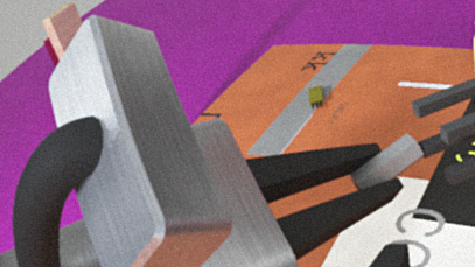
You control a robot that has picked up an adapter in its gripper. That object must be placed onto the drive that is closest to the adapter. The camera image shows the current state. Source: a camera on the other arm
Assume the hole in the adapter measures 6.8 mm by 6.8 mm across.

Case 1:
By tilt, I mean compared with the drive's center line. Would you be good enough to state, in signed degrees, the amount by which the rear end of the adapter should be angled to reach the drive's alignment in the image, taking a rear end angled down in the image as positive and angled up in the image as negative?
-12°
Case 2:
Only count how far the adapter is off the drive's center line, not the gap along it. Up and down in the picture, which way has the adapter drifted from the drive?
Up
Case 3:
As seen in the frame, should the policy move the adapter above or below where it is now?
Below
